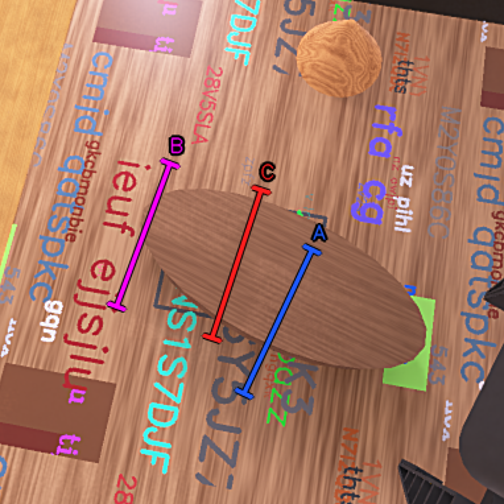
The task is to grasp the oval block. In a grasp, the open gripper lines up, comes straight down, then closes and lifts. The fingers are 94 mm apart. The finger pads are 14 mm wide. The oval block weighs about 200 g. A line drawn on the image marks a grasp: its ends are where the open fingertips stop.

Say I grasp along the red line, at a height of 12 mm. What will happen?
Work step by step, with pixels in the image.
Open fingertips: (212, 338) and (261, 190)
Way in: clear.
The fingers overlap it by 24 mm from their tips.
Width at the pads: 69 mm
Once gripped, the pads press on it about 5° from head-on.
Weight: about 200 g
Center of mass: (277, 281), 26 mm horizontally from the middle of where it's gripped
The pads can hold that.
Answer: It's held firmly, and lifts cleanly.
